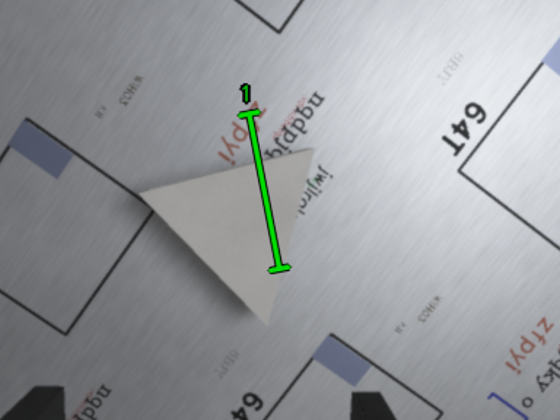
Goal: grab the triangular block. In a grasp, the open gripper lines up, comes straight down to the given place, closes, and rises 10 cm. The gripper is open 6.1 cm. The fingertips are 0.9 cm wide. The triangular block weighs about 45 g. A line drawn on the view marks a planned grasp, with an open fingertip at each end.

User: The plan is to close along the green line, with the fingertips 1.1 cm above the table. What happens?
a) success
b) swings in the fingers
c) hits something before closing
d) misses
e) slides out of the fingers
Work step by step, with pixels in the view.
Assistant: Open fingertips: (249, 113) and (279, 268)
Way in: a finger hits the triangular block at (280, 277).
Answer: c
